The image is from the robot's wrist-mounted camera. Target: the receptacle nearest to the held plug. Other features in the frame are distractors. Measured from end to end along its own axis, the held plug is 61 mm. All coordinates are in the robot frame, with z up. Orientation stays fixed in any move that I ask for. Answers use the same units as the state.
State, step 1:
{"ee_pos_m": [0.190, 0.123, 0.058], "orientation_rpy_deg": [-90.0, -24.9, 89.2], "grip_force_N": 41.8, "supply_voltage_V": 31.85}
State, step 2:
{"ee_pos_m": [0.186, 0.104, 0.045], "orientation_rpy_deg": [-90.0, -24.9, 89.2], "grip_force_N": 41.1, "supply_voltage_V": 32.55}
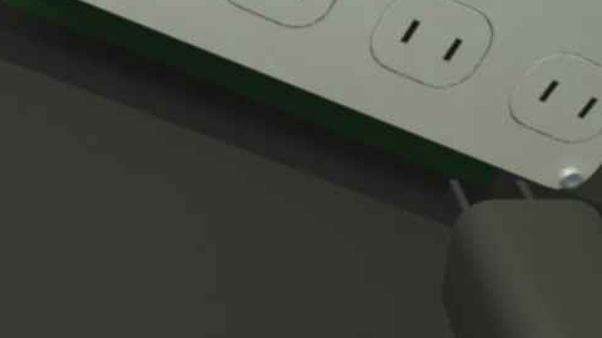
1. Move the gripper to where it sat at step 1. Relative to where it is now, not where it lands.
[0.004, 0.019, 0.013]
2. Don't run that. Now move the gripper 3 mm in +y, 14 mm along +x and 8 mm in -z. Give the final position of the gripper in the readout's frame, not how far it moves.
[0.200, 0.107, 0.037]
